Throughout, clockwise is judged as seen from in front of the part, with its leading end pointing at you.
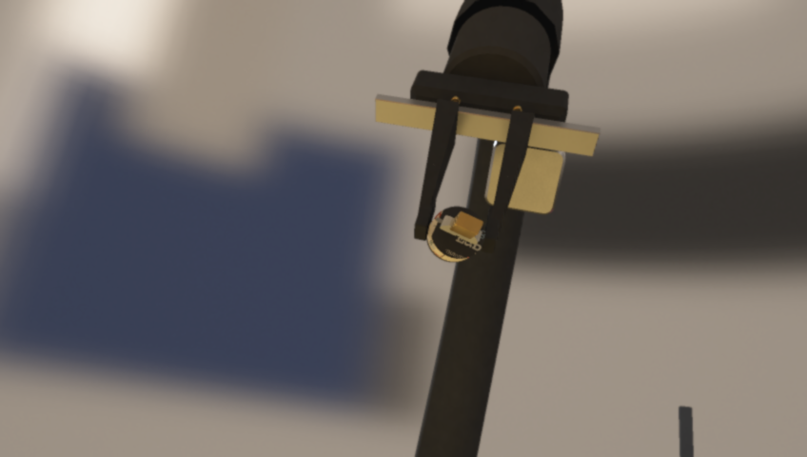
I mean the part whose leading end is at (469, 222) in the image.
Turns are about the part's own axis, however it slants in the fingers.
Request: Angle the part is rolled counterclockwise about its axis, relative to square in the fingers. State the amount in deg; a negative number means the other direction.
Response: -13
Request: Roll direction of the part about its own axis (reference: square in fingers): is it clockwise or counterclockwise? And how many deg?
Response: Clockwise, 13°
